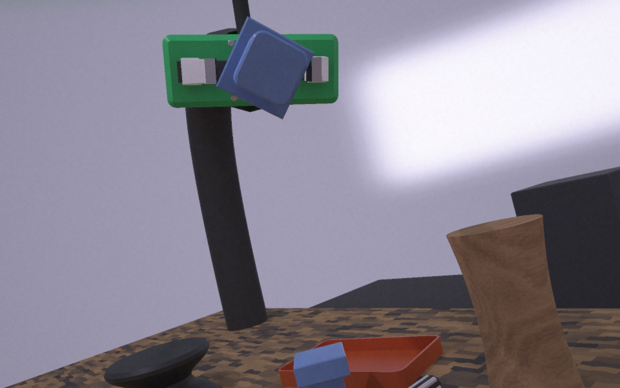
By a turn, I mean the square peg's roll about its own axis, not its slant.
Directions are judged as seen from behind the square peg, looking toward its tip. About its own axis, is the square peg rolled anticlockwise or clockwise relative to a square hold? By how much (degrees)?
Anticlockwise, 28°
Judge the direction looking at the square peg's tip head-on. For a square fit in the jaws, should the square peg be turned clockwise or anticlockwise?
Anticlockwise
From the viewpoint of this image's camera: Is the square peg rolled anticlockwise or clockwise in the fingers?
Clockwise
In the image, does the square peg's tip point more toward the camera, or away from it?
Toward
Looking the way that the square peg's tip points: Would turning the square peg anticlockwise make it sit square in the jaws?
No
